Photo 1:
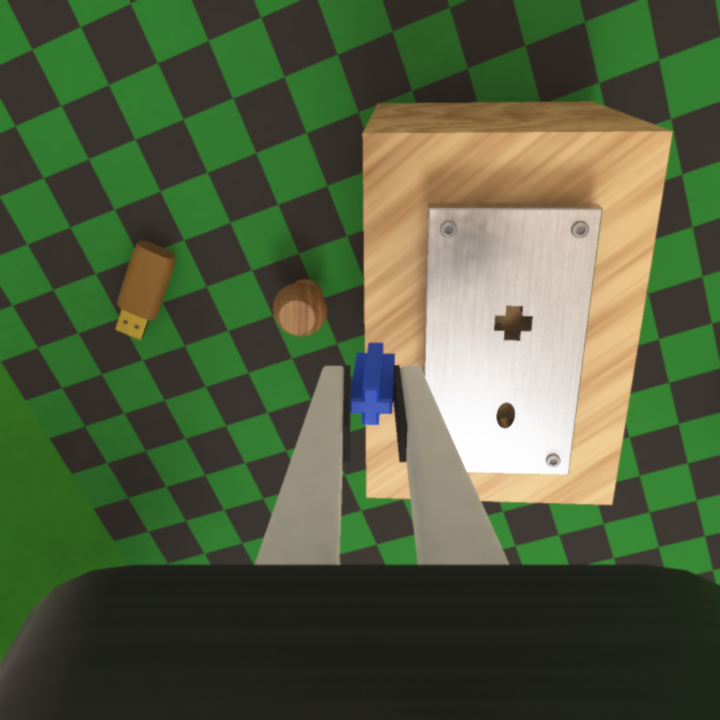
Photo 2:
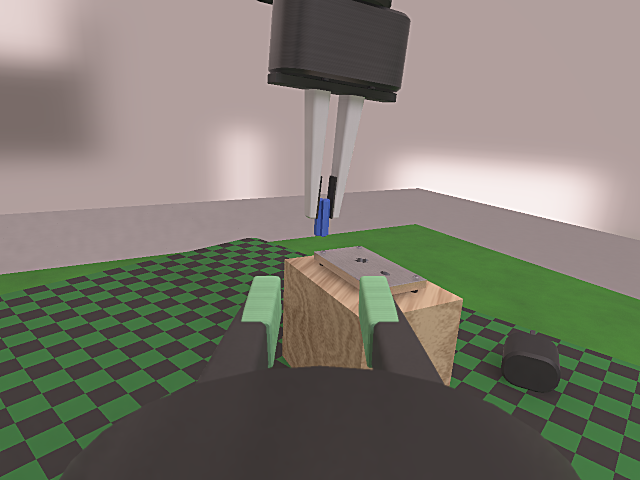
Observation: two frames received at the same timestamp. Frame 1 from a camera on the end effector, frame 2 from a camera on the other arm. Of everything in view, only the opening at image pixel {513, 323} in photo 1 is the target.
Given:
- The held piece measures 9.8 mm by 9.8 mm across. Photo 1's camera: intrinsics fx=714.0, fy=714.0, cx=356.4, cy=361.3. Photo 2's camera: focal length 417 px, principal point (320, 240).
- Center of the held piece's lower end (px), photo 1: (375, 358)
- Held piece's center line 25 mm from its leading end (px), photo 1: (370, 404)
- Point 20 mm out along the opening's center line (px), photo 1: (523, 351)
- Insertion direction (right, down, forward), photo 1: [0.07, -0.42, 0.91]
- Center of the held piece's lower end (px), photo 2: (321, 235)
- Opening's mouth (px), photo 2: (361, 260)
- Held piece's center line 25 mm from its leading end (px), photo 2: (322, 201)
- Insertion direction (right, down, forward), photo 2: [-0.05, 0.96, 0.29]
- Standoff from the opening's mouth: 24.2 mm
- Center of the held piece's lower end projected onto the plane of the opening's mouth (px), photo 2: (319, 266)
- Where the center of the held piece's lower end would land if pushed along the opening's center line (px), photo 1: (379, 324)

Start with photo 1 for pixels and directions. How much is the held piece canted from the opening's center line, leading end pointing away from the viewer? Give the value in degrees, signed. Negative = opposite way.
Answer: 0

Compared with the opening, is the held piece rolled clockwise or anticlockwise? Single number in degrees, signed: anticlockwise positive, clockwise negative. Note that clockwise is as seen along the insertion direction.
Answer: -1

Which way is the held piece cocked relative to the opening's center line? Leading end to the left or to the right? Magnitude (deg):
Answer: 0 degrees

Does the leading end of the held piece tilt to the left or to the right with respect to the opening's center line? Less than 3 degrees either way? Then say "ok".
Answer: ok
